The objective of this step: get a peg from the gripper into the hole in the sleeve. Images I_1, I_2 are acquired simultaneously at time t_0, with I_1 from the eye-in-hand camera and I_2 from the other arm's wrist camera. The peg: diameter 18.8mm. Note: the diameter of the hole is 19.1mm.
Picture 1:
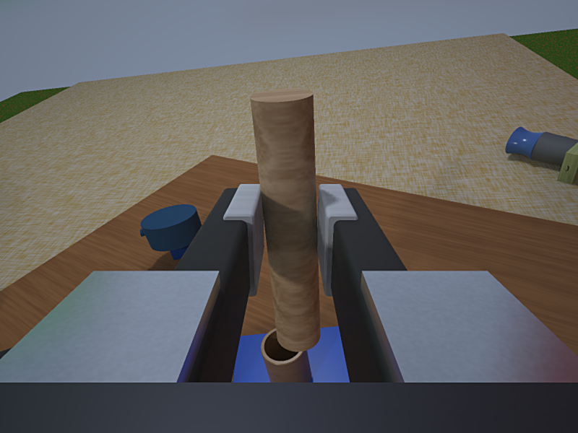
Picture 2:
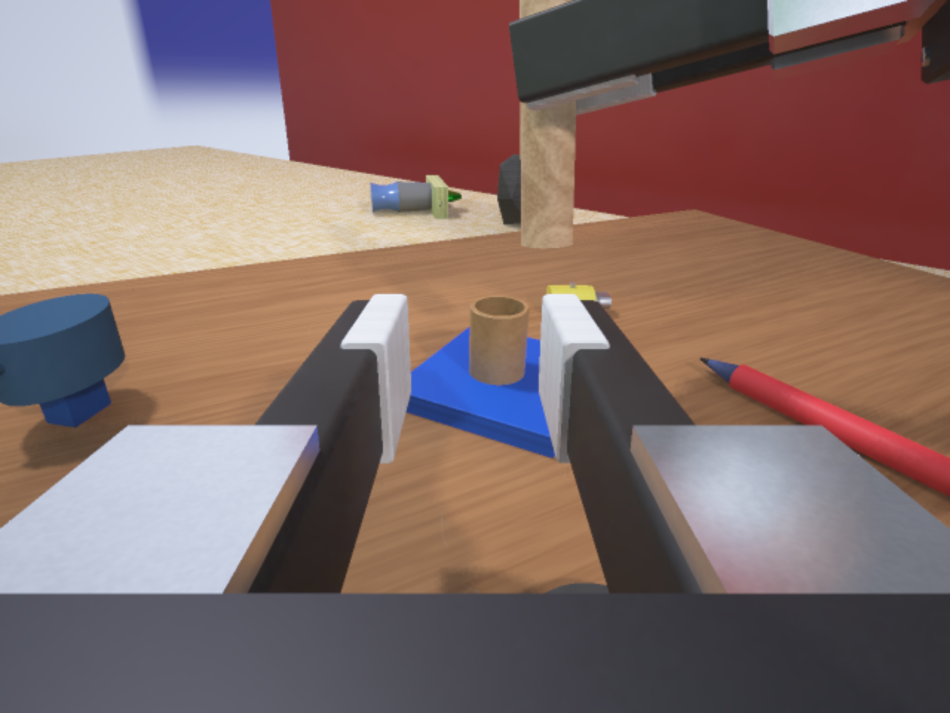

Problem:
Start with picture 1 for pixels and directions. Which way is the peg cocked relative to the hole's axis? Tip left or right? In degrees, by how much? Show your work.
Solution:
Tip at [298, 334]
50 mm back along its center line: [291, 236]
If it were straight, that would be at [280, 245]
The difference has a component of 13.1 px right
At about 2.79 px/mm, that's 13.1 / 2.79 = 4.7 mm
Its back end leans asin(4.7 / 50) = 5° that way, so its tip points left
Answer: Left, 5°
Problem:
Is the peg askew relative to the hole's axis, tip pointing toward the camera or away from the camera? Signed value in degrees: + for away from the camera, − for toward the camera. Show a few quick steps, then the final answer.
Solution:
Tip at [298, 334]
50 mm back along its center line: [291, 236]
If it were straight, that would be at [280, 245]
The difference has a component of 7.9 px away from the camera
At about 1.74 px/mm, that's 7.9 / 1.74 = 4.5 mm
Its back end leans asin(4.5 / 50) = 5° that way, so its tip points toward the camera
Answer: -5
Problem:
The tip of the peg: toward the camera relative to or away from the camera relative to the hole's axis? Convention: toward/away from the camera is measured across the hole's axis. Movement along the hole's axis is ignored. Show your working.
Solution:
Picture 1: tip at [298, 334], hole at [282, 344]
Picture 2: tip at [546, 243], hole at [499, 306]
Let g be the gap along the axis, d the offset away from picture 1's camera, and s the offset to the right in picture 1
s ≈ 8.1 mm
In picture 1 it looks 2.2 mm out along the axis: 0.6 g + 0.8 d - 0.03 s = 2.2
In picture 2 it looks 23.5 mm out along the axis: 0.93 g + 0.09 d + 0.37 s = 23.5
Solving: g = 23.5 mm, d = -14.5 mm
Answer: Toward
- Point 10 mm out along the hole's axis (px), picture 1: [279, 331]
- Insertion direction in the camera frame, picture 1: [0.14, 0.80, 0.59]
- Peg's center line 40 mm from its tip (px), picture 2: [547, 126]
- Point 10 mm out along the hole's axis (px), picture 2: [500, 281]
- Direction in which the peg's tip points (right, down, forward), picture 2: [0.04, 0.94, 0.35]
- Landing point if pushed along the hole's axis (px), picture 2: [541, 303]
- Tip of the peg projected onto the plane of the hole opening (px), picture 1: [304, 365]
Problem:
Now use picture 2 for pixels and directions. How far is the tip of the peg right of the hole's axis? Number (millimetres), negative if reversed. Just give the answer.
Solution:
+16.0
